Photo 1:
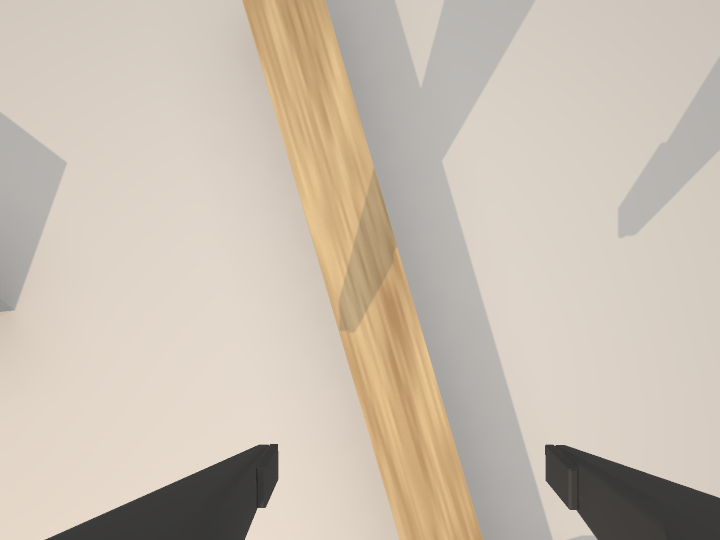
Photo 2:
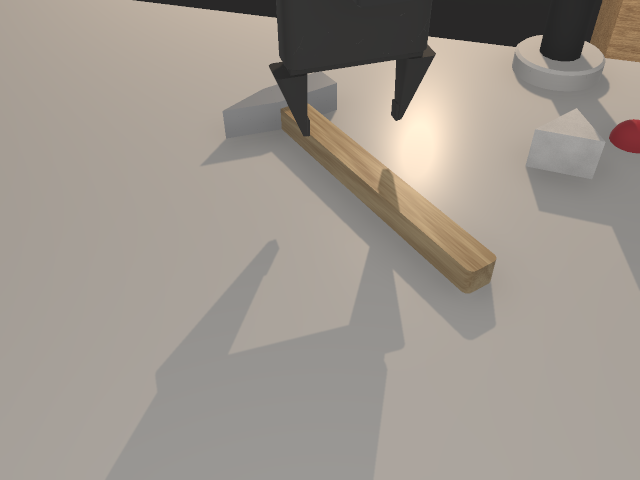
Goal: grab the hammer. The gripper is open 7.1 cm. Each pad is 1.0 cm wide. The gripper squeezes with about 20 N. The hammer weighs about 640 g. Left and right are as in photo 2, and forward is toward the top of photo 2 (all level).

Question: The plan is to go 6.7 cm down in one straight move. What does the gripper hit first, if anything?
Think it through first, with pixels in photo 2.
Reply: Path of the gripper's tip: (351, 125) to (349, 191)
Height above the table: 4.6 cm to -2.1 cm
After 4.6 cm, a finger hits the table at (310, 183).
Answer: The table
